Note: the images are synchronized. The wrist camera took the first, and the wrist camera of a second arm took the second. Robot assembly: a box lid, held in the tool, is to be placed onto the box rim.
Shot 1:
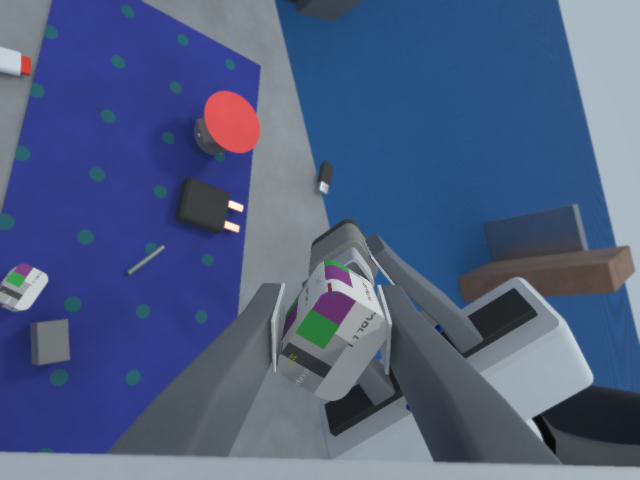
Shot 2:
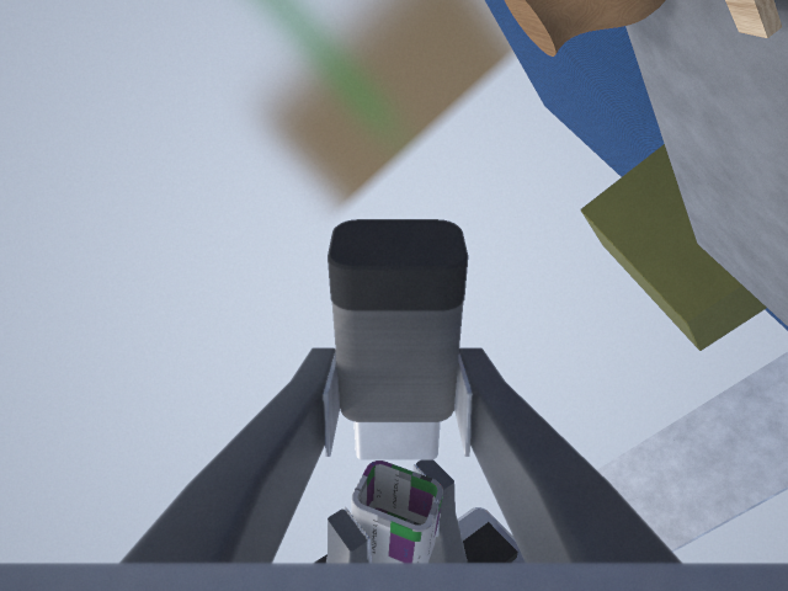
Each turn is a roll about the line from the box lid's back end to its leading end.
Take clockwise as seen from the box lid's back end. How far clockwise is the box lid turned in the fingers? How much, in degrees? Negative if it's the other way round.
+32
